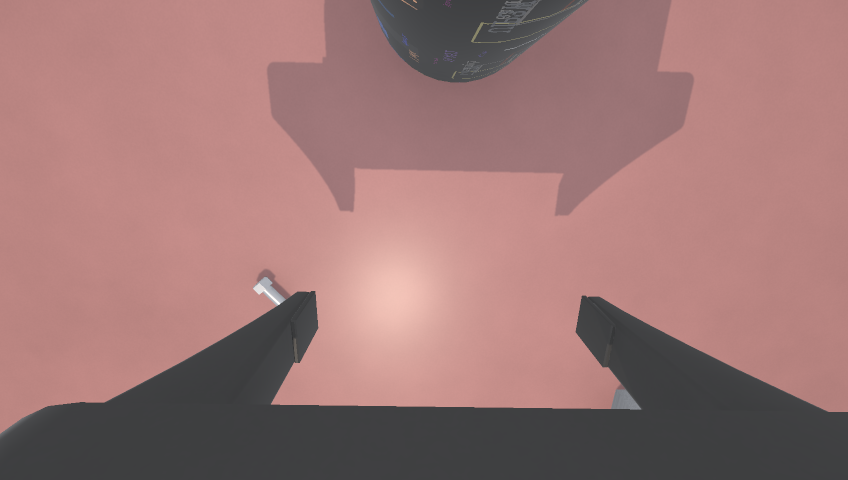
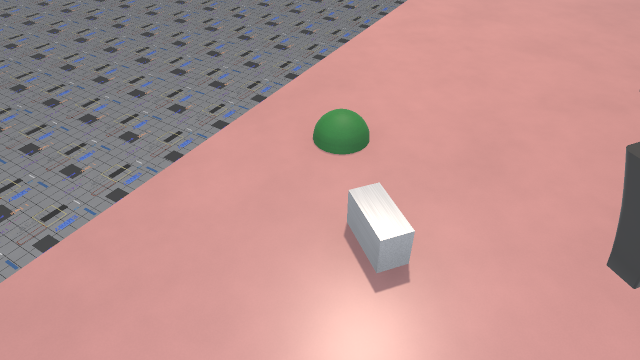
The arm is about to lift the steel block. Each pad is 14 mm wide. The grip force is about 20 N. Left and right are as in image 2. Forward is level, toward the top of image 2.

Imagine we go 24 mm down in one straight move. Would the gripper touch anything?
No
